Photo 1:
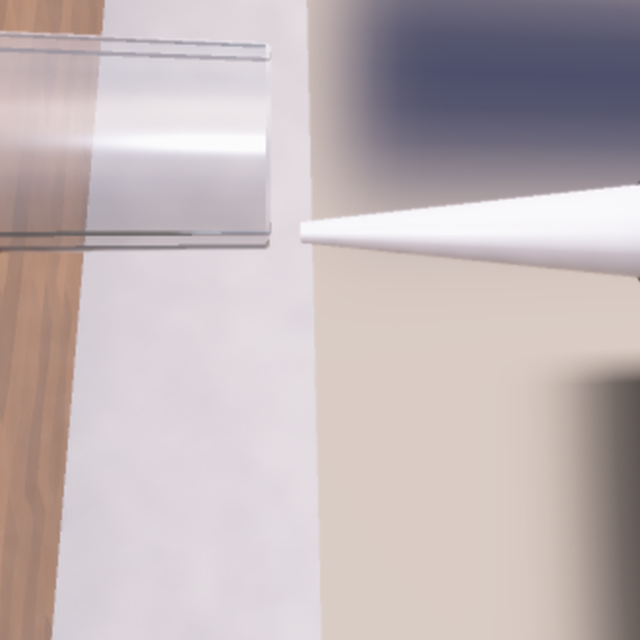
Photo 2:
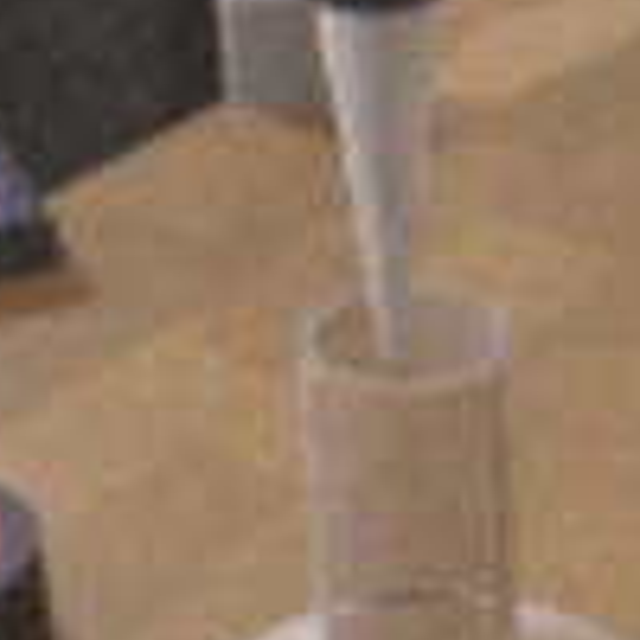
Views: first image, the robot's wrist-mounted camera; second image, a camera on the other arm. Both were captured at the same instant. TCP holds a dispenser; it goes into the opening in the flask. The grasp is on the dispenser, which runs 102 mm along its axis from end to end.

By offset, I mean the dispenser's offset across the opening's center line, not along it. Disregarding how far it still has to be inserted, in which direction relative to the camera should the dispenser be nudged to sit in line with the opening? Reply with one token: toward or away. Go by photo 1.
away
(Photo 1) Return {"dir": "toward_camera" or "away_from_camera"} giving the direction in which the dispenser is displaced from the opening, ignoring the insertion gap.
{"dir": "toward_camera"}
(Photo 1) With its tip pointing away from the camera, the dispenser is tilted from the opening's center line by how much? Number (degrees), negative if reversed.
0
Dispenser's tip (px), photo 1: (300, 232)
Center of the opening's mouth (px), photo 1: (269, 146)
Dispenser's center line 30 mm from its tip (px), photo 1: (583, 231)
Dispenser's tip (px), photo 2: (395, 355)
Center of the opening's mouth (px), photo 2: (405, 334)
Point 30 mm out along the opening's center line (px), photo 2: (392, 56)
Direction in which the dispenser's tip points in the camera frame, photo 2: [0.01, 0.89, 0.46]
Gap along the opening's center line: 3.0 mm
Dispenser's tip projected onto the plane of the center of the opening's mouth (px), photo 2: (396, 382)
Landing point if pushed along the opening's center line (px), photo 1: (269, 232)
